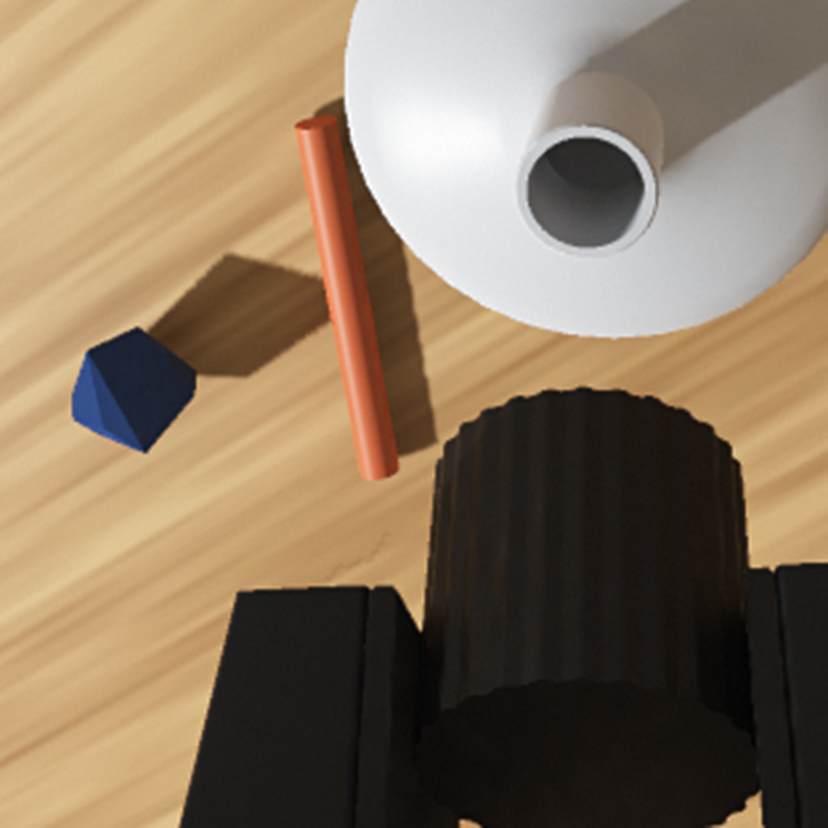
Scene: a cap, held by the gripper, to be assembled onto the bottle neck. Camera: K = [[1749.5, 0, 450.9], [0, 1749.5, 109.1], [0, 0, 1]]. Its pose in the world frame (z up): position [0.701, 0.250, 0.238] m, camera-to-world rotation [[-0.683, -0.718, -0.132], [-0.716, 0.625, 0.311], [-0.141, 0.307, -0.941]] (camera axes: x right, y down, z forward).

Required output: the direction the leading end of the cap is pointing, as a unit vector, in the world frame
[0.34, -0.24, -0.91]
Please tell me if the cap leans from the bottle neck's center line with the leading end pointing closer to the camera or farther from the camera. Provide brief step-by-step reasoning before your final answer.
If it were straight, the cap would be seen about 30° from end-on
It's seen about 54° from end-on
Its back end leans 54 - 30 = 24° farther from the camera, so its leading end points closer to the camera
So: closer
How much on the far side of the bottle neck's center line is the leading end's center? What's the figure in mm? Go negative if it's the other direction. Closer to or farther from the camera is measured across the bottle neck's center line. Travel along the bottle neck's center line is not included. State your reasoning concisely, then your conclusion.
Leading end at (588, 484), bottle neck at (585, 192)
Gap along the axis ≈ 46.7 mm
Pushed straight on, it lands at (625, 201)
Its miss has a component of 1.6 px farther from the camera
Scale that way ≈ 11.1 px/mm
Offset = 1.6 / 11.1 = 0.1 mm
So: 0.1
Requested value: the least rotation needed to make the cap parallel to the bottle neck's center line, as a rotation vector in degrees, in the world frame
[14, 20, 0]
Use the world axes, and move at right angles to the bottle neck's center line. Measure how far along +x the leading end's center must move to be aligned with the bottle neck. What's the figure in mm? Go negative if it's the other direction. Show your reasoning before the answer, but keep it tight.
Move right ≈ -3.4 mm, along [-0.77, -0.63, 0.00]
Move farther from the camera ≈ -0.1 mm, along [-0.63, 0.77, 0.00]
x: -3.4 × -0.77 + -0.1 × -0.63 = 2.7 mm
So: 2.7
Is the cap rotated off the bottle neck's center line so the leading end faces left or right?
left
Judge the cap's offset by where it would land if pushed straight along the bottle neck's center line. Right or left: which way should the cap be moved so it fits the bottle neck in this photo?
left
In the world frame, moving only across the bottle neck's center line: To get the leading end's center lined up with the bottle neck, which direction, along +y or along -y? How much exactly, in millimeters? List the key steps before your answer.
Move right ≈ -3.4 mm, along [-0.77, -0.63, 0.00]
Move farther from the camera ≈ -0.1 mm, along [-0.63, 0.77, 0.00]
y: -3.4 × -0.63 + -0.1 × 0.77 = 2.1 mm
So: +y, 2.1 mm
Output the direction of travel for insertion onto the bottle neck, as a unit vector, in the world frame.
[0.00, 0.00, -1.00]
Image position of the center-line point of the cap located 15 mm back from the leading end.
(586, 721)
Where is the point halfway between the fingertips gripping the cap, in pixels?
(590, 639)
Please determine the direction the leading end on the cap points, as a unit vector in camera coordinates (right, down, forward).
[0.06, -0.67, 0.74]
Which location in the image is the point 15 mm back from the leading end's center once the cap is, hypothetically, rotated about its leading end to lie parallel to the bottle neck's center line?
(568, 634)
